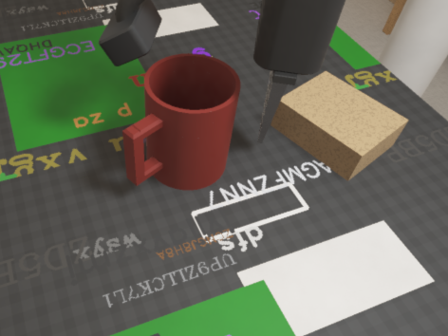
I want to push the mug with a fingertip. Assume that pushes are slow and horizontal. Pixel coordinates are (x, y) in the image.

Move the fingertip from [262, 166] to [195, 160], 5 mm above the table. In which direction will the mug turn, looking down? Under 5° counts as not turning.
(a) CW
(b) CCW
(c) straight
c
